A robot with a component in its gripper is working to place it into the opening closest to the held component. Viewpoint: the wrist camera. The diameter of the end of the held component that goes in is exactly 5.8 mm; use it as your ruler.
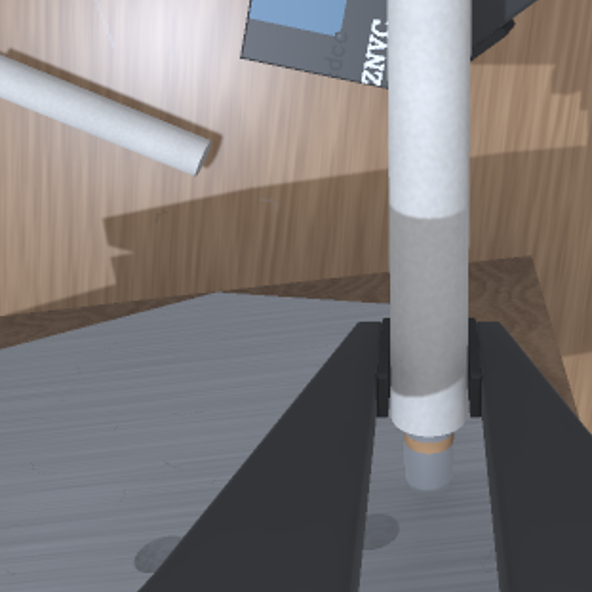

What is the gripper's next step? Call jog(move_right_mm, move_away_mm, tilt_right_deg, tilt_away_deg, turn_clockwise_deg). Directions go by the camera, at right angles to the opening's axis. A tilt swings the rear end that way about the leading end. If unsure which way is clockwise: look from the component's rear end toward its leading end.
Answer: jog(-7.3, -4.2, -7, 1, 0)
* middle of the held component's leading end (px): (429, 483)
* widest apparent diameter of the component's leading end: 38 px
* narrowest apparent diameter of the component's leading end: 24 px
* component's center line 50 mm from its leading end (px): (429, 78)
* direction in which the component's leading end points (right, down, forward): [0.00, 0.98, 0.21]
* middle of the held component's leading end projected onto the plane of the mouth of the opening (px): (431, 497)
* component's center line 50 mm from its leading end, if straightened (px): (373, 82)
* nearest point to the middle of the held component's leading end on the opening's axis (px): (371, 517)
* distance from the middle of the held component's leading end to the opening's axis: 8 mm
